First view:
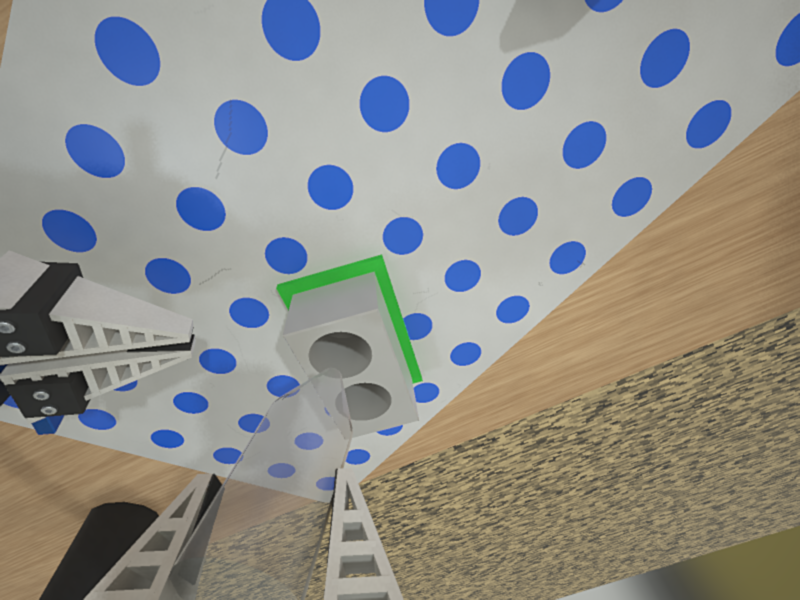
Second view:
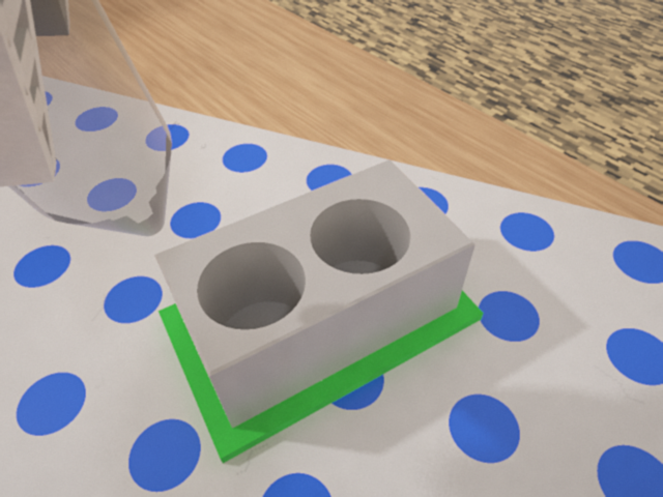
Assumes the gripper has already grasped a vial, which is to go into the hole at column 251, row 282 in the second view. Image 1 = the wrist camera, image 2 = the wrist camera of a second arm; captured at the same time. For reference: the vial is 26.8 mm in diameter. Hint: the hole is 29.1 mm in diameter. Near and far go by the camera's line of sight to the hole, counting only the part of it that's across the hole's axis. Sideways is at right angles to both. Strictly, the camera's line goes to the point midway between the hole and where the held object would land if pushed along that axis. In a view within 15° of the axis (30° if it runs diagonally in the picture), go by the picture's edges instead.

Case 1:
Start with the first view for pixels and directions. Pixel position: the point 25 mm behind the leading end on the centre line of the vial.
x=308, y=428
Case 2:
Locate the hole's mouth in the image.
x=340, y=356
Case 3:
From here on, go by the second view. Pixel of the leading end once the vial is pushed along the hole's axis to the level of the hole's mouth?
x=182, y=299
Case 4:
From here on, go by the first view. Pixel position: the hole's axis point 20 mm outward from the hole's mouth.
x=339, y=389
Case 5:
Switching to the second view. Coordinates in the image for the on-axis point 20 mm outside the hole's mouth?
x=239, y=233
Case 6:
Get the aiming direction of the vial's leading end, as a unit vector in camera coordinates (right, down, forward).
[0.07, 0.43, 0.90]
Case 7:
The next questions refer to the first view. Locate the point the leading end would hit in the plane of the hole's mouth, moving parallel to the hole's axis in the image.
x=335, y=325
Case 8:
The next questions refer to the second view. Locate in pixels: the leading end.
x=149, y=222
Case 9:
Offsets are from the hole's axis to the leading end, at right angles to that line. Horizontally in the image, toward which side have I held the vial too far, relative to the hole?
The left.
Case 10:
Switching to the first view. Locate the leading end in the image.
x=332, y=375
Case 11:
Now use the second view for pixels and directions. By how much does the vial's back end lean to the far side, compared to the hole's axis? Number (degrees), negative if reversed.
-12
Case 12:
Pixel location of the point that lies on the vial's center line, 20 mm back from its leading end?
x=107, y=170
